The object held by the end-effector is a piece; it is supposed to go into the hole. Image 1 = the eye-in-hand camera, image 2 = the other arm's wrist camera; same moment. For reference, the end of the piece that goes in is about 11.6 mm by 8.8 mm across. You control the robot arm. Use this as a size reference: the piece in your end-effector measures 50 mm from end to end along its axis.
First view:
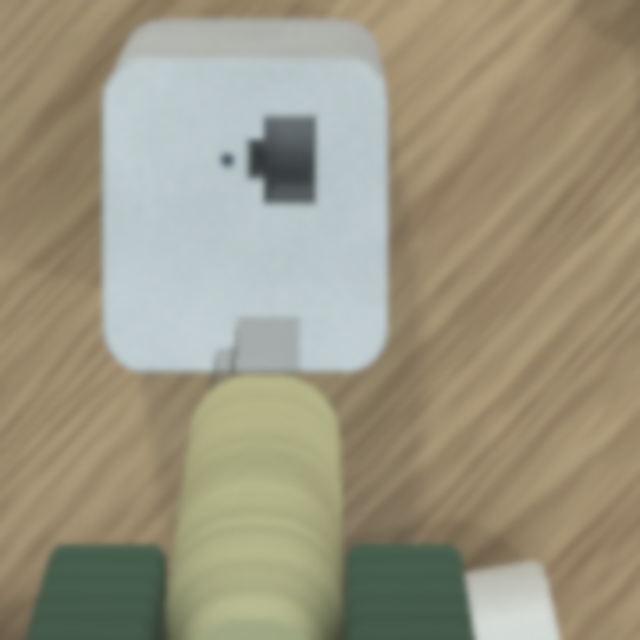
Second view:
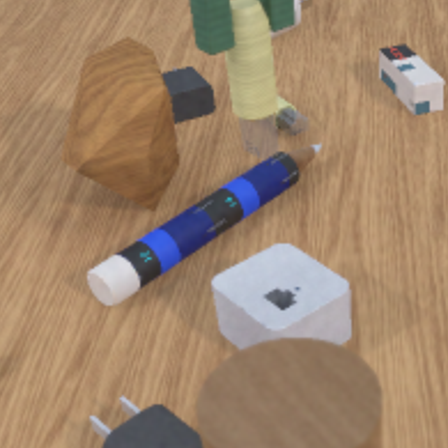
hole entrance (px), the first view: [289, 159]
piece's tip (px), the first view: [268, 371]
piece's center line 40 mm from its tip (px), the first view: [255, 604]
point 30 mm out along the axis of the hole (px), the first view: [286, 233]
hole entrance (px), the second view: [279, 299]
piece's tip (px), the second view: [261, 152]
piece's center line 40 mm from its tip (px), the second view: [246, 34]
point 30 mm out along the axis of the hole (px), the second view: [272, 233]
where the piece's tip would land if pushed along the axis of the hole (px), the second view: [276, 293]
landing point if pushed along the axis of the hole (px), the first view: [280, 184]

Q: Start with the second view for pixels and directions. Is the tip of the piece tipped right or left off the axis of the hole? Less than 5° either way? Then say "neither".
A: neither

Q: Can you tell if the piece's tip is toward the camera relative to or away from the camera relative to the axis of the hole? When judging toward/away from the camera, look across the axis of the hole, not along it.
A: away

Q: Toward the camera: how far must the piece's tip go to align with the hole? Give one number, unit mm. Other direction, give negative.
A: 3.6
